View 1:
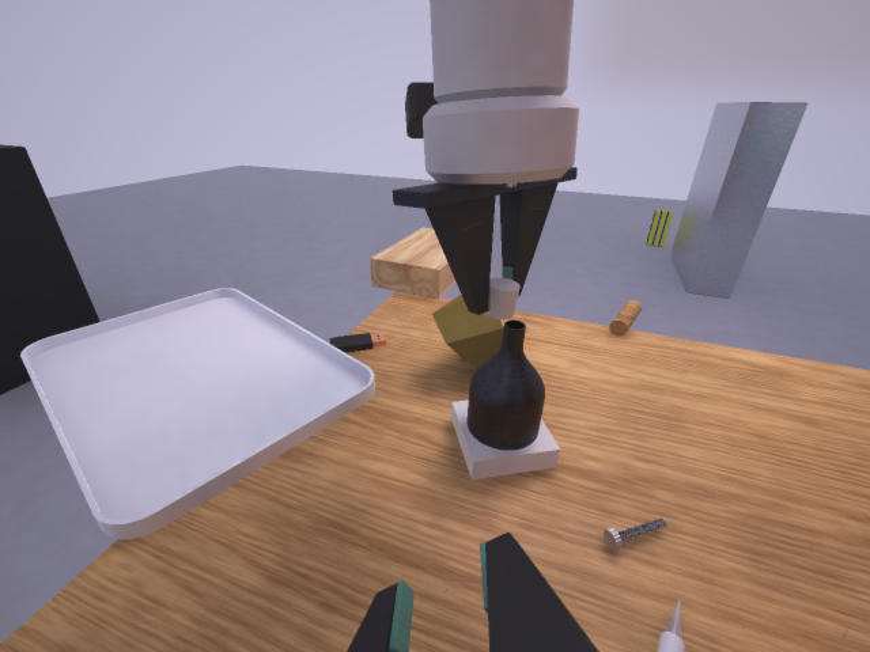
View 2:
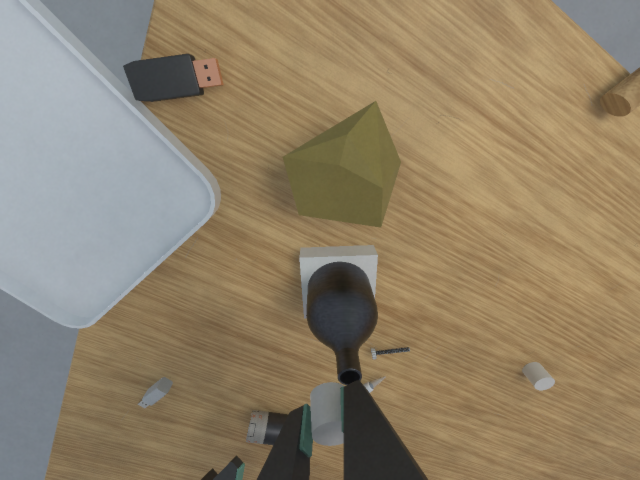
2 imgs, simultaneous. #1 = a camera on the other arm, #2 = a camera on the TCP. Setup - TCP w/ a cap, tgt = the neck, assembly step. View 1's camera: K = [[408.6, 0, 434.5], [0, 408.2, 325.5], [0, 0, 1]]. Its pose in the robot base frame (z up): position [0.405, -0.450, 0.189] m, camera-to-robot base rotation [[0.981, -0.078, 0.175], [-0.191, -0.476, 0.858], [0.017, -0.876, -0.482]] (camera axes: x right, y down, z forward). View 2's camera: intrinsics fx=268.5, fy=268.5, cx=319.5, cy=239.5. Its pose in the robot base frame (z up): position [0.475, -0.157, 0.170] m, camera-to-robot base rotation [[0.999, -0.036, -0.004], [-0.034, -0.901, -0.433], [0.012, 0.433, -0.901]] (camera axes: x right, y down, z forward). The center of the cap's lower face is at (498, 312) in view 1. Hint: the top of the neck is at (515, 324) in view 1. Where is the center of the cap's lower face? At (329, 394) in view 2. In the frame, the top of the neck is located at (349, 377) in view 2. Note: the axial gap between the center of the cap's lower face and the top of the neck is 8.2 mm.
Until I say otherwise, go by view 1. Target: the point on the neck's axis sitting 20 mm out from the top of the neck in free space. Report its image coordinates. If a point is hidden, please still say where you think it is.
(519, 290)

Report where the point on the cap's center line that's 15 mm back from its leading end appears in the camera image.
(502, 286)

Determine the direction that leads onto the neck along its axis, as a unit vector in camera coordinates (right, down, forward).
[-0.02, 0.88, 0.48]

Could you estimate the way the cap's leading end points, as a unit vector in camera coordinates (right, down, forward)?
[-0.09, 0.87, 0.49]

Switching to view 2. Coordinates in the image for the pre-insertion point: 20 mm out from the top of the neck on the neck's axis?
(355, 422)

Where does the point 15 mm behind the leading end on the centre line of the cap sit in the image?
(333, 431)

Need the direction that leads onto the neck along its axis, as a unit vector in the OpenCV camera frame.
[-0.01, -0.43, 0.90]

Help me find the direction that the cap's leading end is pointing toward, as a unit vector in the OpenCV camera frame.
[-0.08, -0.45, 0.89]

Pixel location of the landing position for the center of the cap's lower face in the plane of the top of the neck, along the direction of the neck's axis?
(328, 377)

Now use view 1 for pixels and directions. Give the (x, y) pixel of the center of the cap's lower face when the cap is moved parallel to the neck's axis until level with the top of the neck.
(496, 325)

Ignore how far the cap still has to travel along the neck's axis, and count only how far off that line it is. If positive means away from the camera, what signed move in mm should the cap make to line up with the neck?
+3.4 mm

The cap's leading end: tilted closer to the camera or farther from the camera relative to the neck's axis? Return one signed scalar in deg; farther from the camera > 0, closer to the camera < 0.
0

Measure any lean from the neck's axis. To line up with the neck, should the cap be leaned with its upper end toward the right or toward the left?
Its upper end should be leaned toward the left.

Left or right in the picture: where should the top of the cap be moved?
Left

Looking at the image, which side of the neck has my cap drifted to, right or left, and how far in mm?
Left, 9.5 mm

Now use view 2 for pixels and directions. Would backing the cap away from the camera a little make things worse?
No

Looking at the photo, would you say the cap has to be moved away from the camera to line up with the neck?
Yes
